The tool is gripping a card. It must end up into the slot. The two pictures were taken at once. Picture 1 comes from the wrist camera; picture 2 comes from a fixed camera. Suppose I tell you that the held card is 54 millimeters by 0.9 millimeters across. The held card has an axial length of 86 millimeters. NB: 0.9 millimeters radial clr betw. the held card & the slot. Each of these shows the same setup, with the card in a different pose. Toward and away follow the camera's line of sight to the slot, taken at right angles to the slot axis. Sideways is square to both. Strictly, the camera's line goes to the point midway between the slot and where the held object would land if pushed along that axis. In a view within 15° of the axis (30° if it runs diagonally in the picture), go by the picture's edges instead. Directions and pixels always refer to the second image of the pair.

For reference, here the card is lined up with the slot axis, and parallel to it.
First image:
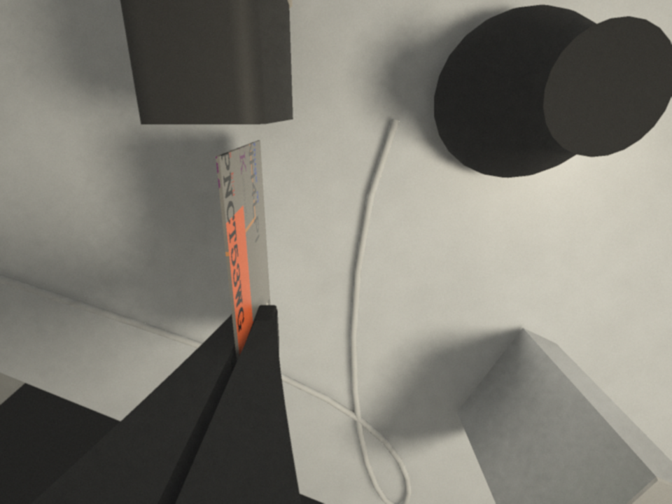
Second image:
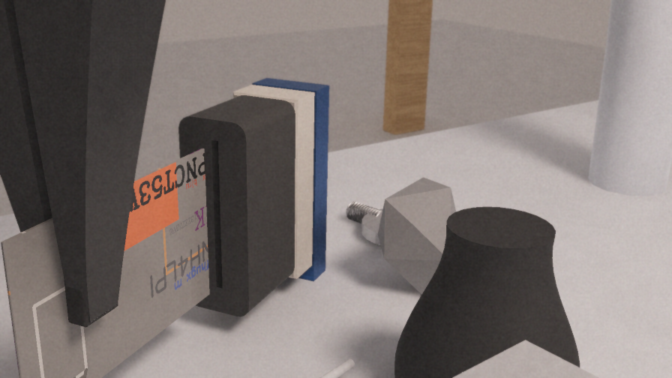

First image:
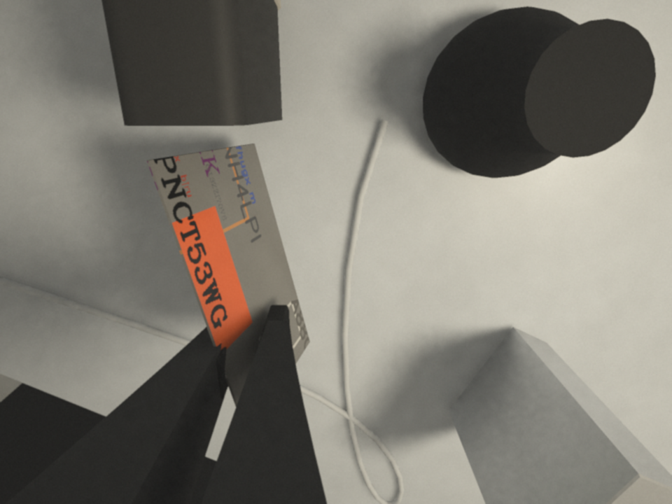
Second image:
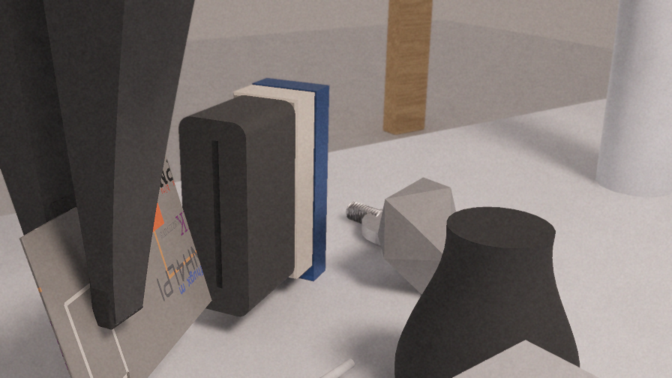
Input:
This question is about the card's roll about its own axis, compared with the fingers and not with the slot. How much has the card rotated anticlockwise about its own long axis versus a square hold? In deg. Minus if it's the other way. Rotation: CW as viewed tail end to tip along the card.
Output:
18
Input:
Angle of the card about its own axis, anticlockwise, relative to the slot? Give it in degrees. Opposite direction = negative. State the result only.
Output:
17
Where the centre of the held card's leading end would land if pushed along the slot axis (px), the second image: (201, 221)
